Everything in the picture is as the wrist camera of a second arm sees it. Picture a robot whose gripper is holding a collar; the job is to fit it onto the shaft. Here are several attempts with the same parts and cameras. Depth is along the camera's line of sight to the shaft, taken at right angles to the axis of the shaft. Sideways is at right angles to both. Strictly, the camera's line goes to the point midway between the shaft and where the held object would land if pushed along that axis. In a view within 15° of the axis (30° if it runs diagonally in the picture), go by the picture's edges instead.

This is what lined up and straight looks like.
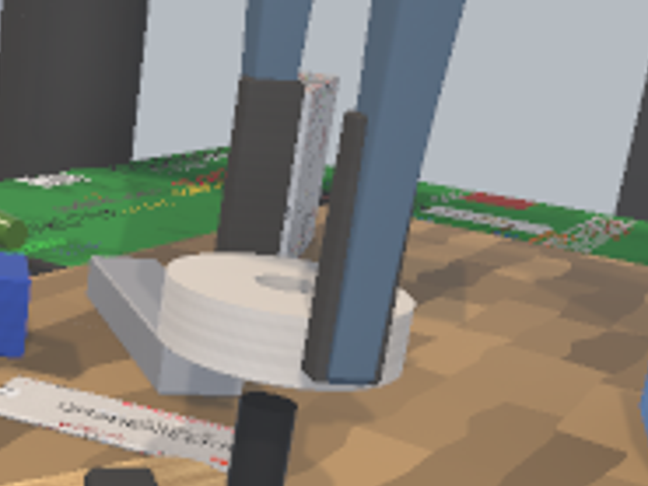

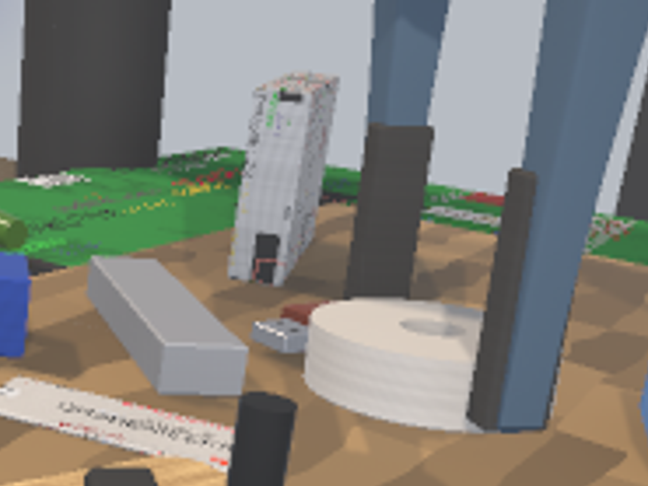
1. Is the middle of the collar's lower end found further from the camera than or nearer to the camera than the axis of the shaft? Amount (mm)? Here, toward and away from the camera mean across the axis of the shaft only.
further, 9.8 mm

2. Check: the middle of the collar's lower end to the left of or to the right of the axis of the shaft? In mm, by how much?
right, 20.7 mm

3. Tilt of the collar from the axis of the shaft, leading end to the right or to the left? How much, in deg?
right, 3°

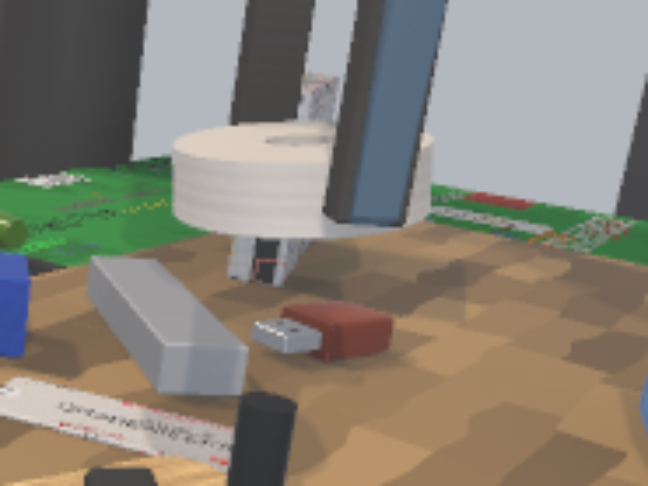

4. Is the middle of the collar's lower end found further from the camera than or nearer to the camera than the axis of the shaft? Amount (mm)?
nearer, 0.1 mm

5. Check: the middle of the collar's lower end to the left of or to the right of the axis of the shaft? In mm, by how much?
left, 0.2 mm

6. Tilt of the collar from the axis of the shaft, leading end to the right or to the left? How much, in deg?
right, 8°

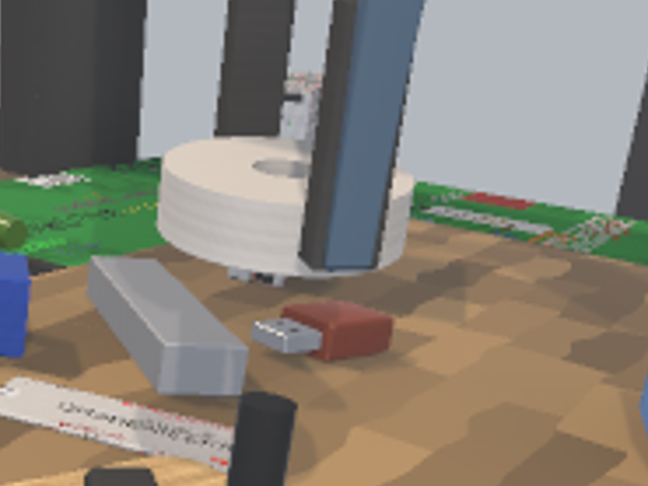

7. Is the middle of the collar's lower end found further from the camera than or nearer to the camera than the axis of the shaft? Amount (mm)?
further, 3.2 mm

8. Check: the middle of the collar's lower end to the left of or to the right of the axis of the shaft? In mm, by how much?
left, 2.5 mm

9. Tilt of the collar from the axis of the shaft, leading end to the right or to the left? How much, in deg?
right, 1°

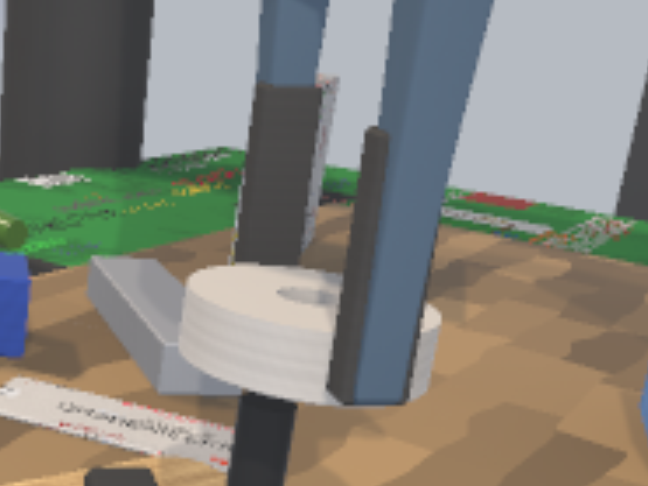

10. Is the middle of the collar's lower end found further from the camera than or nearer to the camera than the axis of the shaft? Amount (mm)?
nearer, 2.6 mm

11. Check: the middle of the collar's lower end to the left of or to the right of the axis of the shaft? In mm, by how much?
right, 3.4 mm

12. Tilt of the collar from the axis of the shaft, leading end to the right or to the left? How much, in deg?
0°

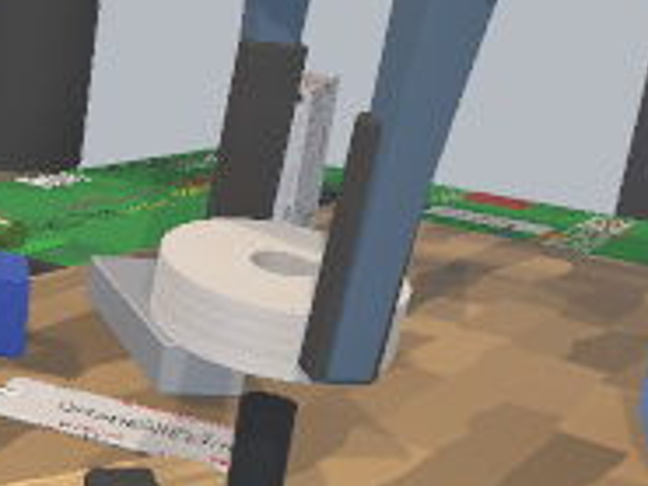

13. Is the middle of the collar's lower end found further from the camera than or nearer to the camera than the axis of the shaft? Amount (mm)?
nearer, 0.9 mm

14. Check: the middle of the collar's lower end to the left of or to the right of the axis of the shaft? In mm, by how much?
left, 1.5 mm

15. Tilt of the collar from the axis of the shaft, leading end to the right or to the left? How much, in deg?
left, 3°

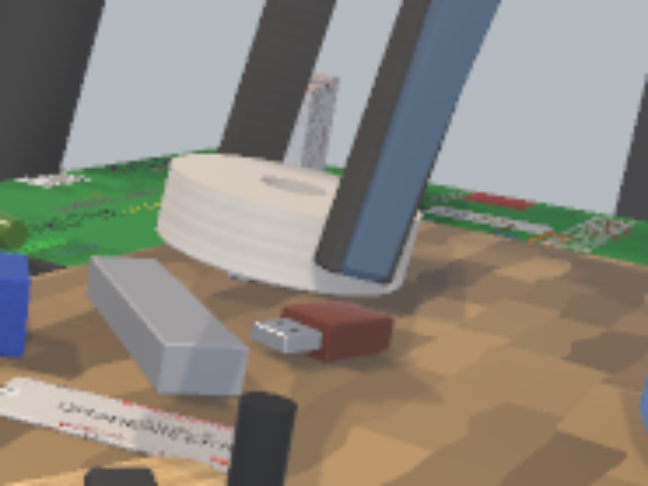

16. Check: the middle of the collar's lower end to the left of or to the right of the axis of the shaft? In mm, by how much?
left, 2.1 mm

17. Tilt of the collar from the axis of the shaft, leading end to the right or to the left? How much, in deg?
left, 5°

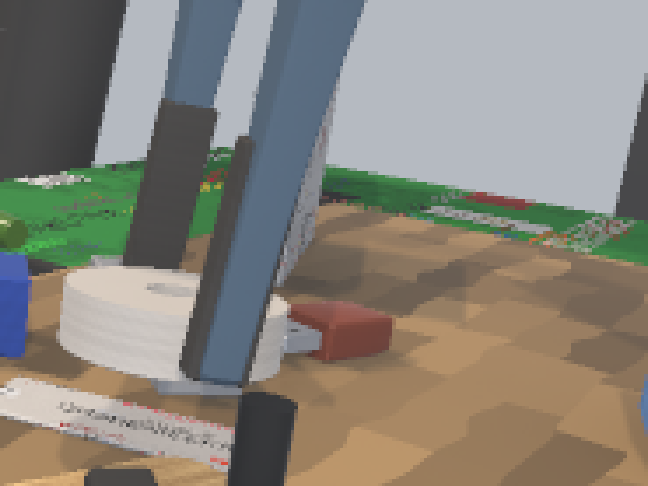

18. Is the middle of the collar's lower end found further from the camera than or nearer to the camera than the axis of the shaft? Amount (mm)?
further, 10.4 mm

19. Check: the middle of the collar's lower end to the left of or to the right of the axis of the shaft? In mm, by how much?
left, 15.6 mm

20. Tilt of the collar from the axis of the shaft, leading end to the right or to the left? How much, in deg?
0°
